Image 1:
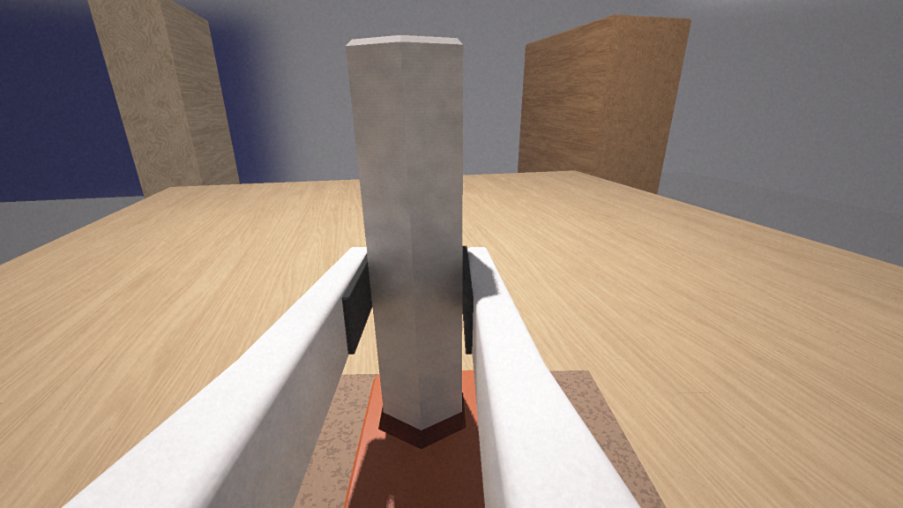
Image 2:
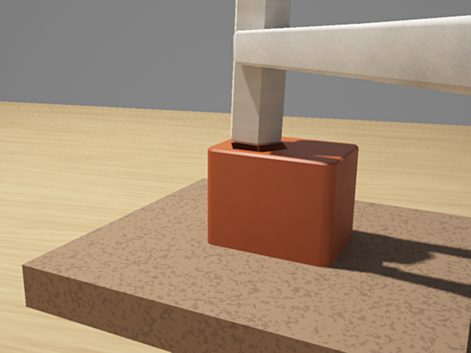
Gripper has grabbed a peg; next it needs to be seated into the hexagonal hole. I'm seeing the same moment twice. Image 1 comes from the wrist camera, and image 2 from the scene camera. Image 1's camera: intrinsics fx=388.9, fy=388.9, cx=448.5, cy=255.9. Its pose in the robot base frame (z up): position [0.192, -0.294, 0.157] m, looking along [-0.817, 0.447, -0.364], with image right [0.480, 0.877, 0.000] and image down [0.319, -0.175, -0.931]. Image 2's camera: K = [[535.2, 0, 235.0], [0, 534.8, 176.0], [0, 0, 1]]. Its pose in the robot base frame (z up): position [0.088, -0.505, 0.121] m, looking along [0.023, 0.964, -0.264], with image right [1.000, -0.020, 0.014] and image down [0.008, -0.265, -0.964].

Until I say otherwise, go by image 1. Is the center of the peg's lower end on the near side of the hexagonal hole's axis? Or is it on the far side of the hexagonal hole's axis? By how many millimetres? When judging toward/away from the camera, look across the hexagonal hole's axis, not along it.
2 mm to the far side

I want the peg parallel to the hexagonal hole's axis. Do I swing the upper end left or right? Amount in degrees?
1° right

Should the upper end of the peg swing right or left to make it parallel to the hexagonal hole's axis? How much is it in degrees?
1° right

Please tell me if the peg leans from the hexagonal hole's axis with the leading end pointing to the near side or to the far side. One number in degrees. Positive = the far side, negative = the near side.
2

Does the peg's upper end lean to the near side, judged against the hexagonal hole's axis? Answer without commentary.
yes
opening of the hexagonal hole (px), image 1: (423, 409)
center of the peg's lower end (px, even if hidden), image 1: (424, 398)
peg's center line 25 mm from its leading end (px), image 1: (421, 331)
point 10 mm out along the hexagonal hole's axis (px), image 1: (422, 383)
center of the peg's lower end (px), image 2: (255, 139)
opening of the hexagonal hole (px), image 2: (258, 145)
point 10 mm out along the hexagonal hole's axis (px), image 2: (259, 125)
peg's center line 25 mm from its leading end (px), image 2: (258, 87)
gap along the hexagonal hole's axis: 3 mm
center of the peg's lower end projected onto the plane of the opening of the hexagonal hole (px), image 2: (255, 145)
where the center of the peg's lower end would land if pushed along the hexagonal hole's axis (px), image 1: (424, 405)

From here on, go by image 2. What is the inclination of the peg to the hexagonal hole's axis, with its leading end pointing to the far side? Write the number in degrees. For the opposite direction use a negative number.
2

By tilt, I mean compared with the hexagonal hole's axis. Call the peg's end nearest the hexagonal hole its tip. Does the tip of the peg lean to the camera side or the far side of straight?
It leans to the far side, by 2°.
